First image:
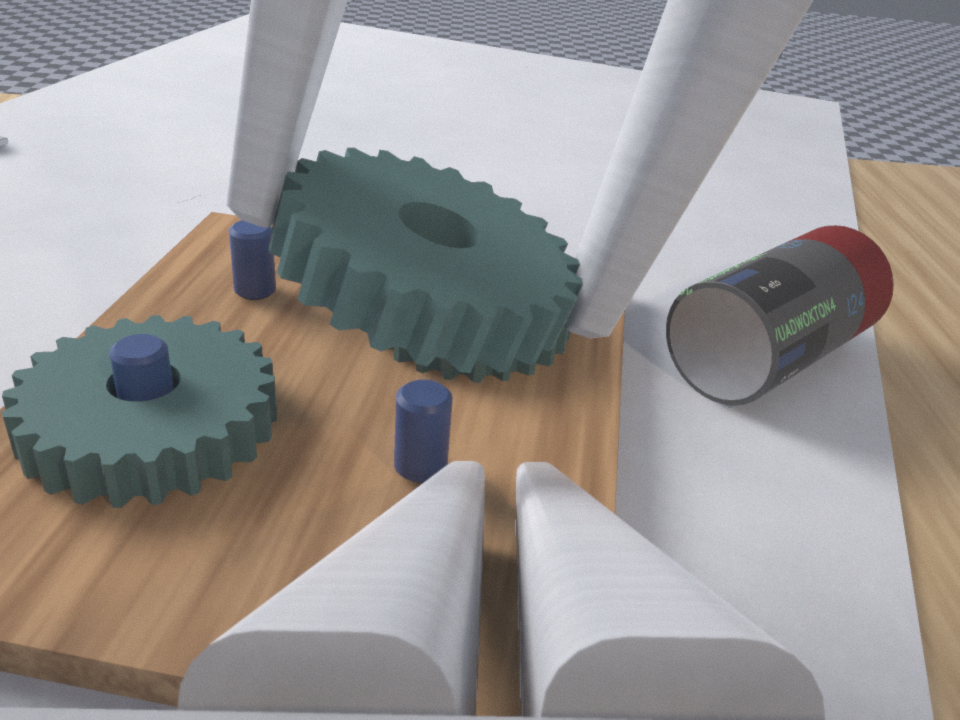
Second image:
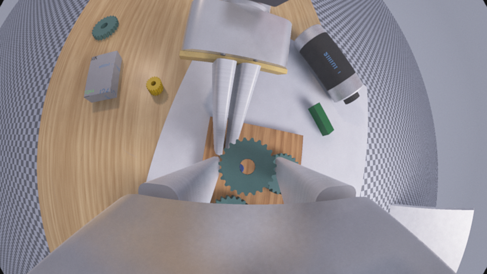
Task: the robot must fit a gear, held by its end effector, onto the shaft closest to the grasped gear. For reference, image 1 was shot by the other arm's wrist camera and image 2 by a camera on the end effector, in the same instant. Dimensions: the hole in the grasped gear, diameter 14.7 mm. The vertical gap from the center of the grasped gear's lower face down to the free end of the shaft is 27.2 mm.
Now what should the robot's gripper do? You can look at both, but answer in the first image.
Swing the gear's tail end 16° left, pivoting on its leading end. Shift the gear 0.0019 m right and 0.0024 m away from the camera. Then slide it straight on.
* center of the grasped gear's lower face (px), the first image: x=420, y=276
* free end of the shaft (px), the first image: x=424, y=392
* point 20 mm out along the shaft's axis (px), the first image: x=429, y=305
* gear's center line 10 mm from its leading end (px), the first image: x=438, y=228
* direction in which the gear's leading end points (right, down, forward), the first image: [-0.34, 0.77, 0.53]
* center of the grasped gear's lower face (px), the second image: x=247, y=166
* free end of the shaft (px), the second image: x=239, y=168
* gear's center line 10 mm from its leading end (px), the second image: x=247, y=166
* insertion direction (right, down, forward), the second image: [-0.25, 0.16, 0.96]
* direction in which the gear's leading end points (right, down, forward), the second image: [0.02, 0.17, 0.99]
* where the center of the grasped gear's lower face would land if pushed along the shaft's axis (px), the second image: x=240, y=166
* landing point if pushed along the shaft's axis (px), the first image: x=414, y=399
